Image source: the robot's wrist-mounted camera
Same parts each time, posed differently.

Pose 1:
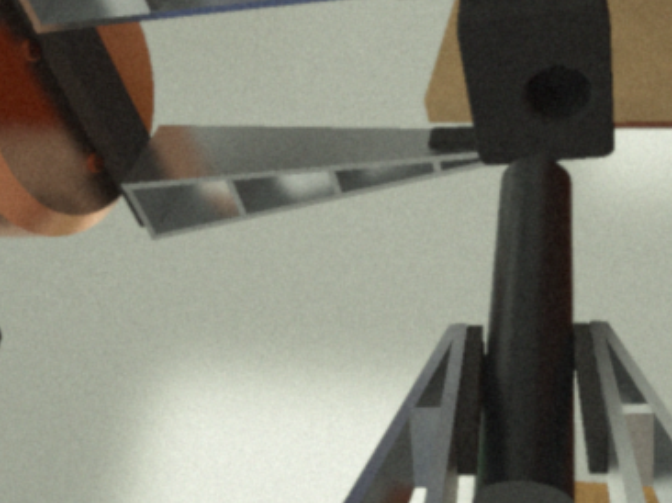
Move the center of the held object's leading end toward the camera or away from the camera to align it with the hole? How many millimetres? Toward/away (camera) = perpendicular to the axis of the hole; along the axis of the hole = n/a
away, 2 mm

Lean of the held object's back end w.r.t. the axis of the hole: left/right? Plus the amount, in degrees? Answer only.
left, 3°

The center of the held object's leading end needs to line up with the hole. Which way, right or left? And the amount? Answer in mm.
right, 5 mm

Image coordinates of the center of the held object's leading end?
(536, 183)

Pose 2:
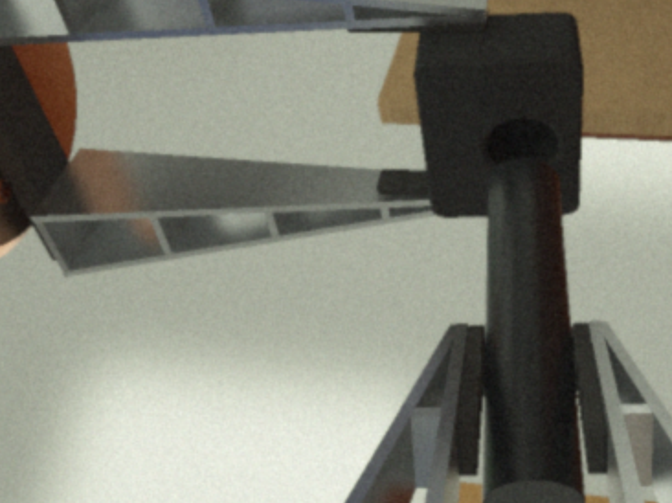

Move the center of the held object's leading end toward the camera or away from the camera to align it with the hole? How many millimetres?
0 mm

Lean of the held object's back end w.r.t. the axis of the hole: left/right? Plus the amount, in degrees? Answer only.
0°

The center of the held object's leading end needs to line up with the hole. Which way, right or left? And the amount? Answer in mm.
0 mm

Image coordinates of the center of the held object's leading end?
(523, 184)

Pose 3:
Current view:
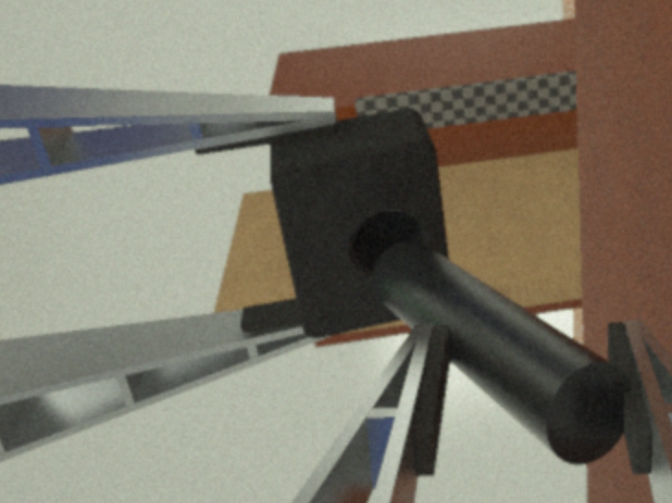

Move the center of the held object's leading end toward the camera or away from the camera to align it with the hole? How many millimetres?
toward, 3 mm

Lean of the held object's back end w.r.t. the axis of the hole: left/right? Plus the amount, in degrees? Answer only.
right, 17°

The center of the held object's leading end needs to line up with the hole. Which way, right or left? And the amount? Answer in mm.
left, 2 mm

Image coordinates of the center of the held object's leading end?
(405, 274)

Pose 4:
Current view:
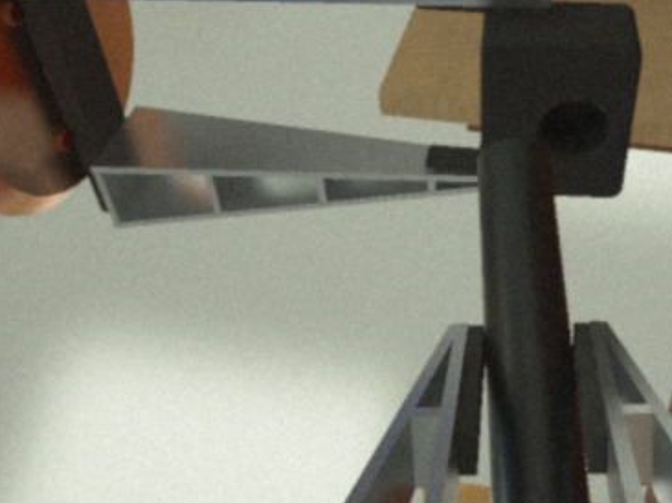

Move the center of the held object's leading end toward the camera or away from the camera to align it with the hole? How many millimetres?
away, 9 mm

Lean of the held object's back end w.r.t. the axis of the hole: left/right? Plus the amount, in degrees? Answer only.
right, 5°

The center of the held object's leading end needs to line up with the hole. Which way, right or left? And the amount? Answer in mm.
right, 12 mm

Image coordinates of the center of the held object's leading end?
(513, 161)
